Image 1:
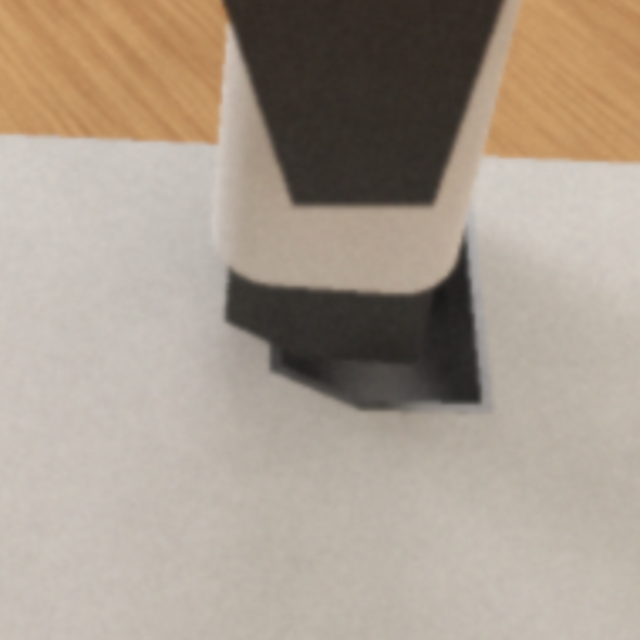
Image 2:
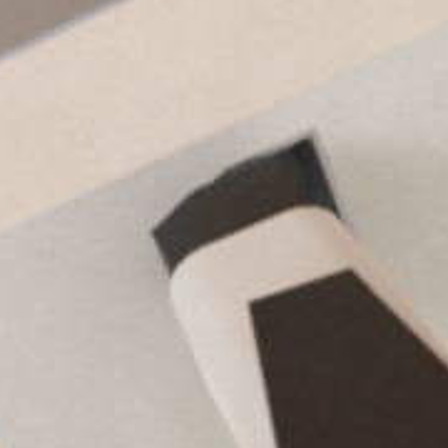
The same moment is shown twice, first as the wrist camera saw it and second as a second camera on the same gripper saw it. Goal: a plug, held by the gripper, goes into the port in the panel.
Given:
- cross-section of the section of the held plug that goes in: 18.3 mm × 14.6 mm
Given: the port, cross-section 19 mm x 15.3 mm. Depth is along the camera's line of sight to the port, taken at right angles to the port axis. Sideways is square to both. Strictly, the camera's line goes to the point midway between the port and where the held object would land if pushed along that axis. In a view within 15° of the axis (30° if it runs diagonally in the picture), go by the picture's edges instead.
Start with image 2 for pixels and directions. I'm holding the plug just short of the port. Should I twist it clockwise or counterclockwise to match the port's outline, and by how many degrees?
Counterclockwise, 2 degrees.
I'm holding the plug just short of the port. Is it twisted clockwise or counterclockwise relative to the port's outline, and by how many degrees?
Clockwise, 2 degrees.
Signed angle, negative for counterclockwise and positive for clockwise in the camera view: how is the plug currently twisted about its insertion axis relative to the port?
2°
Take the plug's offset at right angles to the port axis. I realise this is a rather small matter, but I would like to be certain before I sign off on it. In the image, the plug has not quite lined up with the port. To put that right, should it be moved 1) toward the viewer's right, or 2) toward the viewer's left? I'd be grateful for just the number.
1
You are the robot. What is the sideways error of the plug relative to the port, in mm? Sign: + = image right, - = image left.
-4.3 mm
